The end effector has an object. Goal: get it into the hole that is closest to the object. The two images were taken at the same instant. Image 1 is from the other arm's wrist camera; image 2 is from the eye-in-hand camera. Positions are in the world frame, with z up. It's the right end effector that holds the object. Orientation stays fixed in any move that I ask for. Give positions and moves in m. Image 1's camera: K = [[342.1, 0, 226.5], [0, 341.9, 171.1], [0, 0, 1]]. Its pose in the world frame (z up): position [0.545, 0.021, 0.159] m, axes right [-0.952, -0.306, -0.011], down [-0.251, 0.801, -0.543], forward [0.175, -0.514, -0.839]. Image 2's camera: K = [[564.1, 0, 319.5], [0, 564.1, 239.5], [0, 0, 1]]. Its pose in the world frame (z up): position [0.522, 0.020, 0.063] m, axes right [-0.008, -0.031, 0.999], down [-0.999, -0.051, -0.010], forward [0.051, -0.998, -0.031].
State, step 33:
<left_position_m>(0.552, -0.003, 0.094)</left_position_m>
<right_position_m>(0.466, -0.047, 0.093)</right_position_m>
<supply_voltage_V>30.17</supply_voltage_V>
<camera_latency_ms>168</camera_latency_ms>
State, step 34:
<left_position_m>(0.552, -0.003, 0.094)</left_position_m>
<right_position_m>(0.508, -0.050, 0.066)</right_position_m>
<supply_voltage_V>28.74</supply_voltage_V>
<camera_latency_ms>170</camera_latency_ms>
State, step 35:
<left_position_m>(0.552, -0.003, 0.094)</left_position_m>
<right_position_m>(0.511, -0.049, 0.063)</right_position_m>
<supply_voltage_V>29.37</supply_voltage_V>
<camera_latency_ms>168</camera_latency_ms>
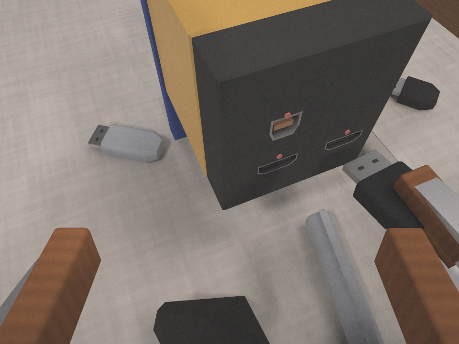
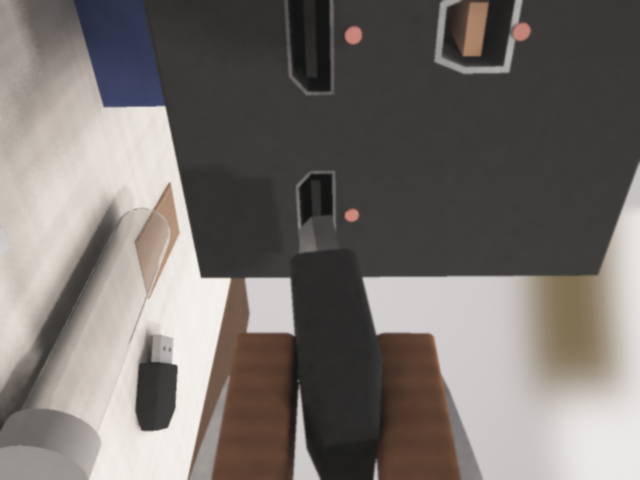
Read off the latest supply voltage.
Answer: 29.37 V
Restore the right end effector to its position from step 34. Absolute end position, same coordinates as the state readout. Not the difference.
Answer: (0.508, -0.050, 0.066)
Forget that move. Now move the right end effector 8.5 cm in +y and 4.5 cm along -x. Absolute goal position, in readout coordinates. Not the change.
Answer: (0.466, 0.036, 0.063)
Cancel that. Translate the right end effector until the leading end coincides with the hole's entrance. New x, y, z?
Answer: (0.517, -0.056, 0.063)
